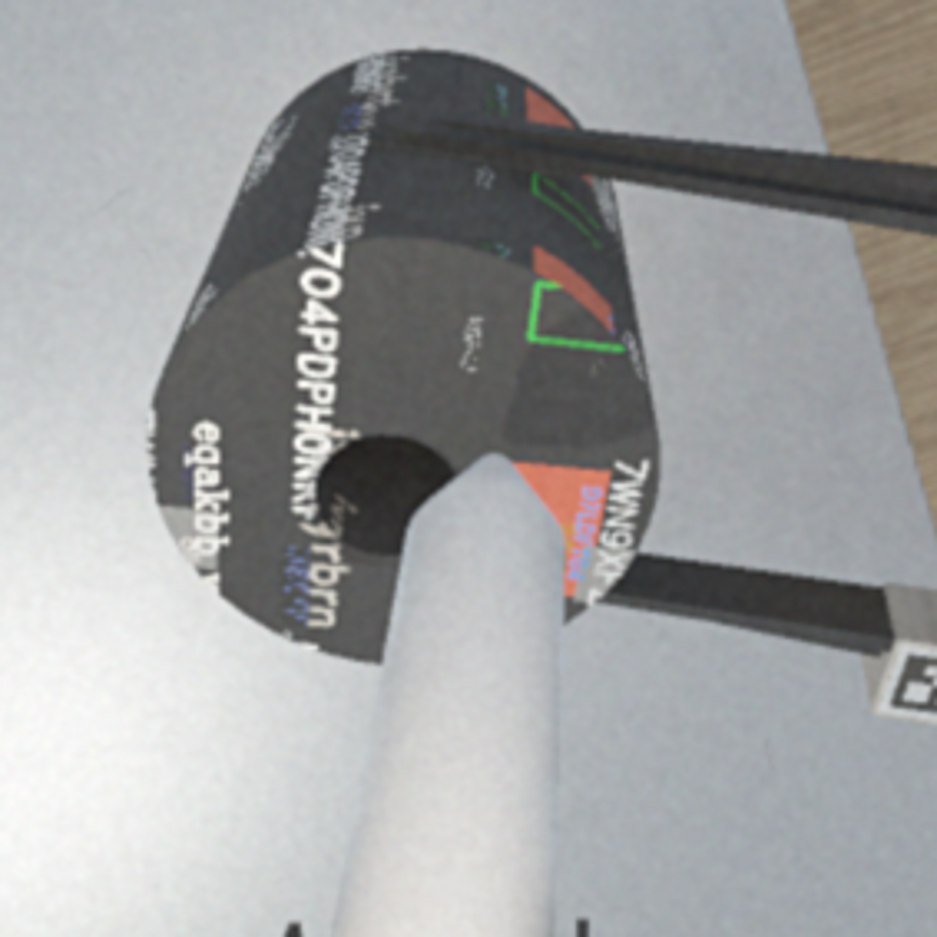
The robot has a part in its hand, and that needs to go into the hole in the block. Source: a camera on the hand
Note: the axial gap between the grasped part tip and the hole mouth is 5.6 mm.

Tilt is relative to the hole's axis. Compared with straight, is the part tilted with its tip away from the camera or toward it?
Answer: It's tilted with its tip toward the camera.

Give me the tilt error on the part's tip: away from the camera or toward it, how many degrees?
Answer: Toward the camera, 2°

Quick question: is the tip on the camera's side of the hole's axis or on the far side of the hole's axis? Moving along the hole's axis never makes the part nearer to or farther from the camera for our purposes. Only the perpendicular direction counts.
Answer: camera's side

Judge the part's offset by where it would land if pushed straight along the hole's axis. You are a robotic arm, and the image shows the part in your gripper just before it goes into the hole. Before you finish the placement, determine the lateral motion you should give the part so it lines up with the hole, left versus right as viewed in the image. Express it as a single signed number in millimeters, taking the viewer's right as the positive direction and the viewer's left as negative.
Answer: -13.8 mm

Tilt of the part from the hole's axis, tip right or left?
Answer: right

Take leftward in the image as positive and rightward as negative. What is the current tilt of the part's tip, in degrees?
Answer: -3°
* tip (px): (494, 469)
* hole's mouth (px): (387, 502)
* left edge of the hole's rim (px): (312, 497)
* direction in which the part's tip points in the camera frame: [-0.01, -0.58, 0.82]
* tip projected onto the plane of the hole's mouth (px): (495, 446)
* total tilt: 3 deg
